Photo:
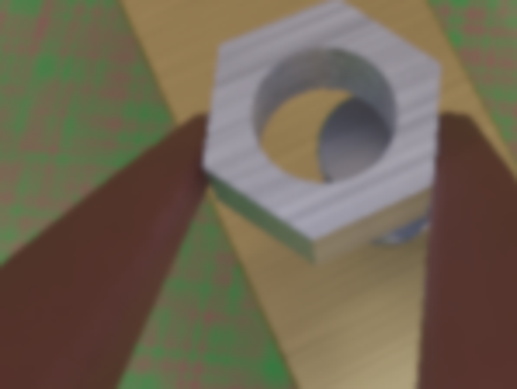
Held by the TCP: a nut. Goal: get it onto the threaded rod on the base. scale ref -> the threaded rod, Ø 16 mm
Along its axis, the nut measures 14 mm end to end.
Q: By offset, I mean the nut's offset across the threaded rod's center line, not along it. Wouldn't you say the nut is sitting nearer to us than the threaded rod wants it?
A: Yes
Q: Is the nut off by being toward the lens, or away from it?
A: Toward the lens, 1.2 mm.
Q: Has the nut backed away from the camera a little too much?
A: No
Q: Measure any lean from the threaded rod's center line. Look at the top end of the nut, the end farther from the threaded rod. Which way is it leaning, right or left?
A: Right
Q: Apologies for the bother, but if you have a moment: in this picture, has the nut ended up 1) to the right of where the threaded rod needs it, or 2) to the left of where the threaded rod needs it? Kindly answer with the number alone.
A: 2
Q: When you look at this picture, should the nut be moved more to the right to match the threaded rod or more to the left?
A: right
